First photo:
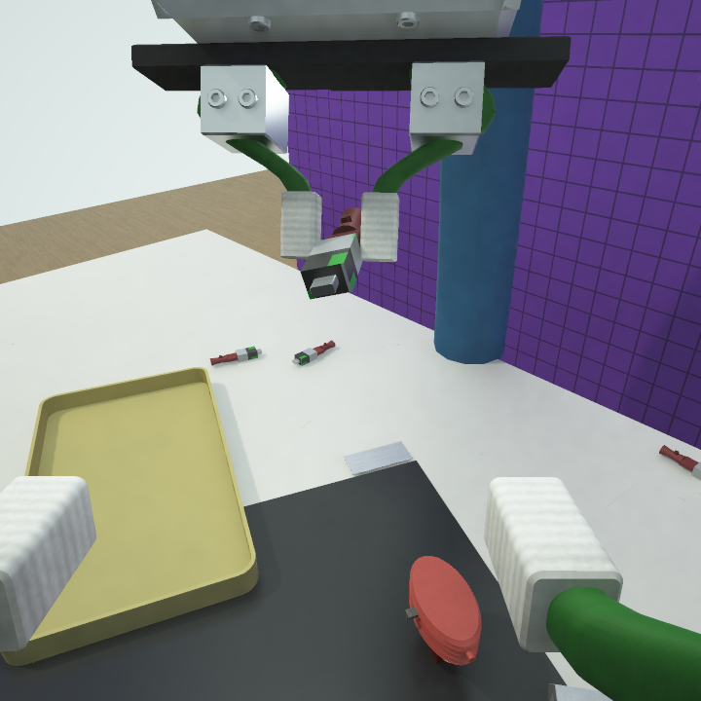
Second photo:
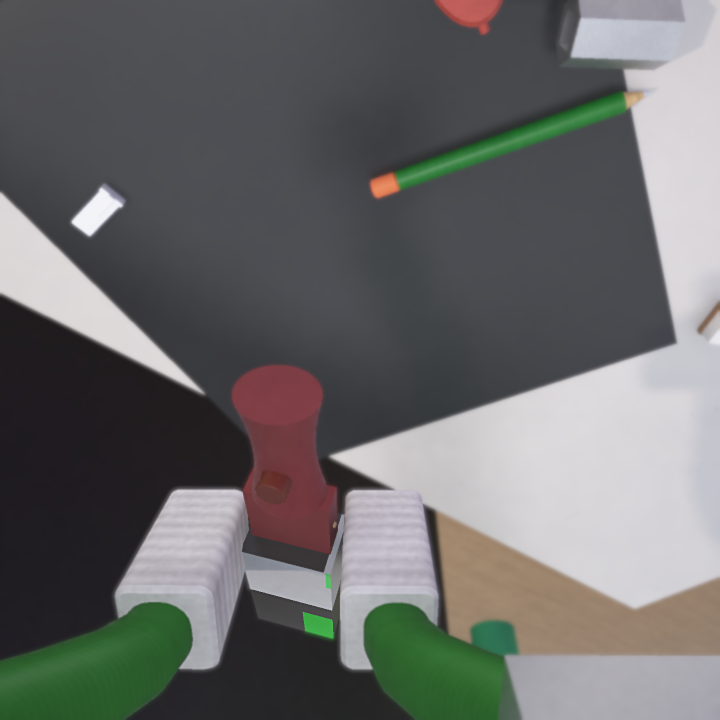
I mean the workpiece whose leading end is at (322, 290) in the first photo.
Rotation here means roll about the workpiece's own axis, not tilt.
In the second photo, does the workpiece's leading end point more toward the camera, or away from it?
Away

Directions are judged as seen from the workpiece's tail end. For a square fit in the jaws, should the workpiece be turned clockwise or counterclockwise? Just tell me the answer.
Counterclockwise
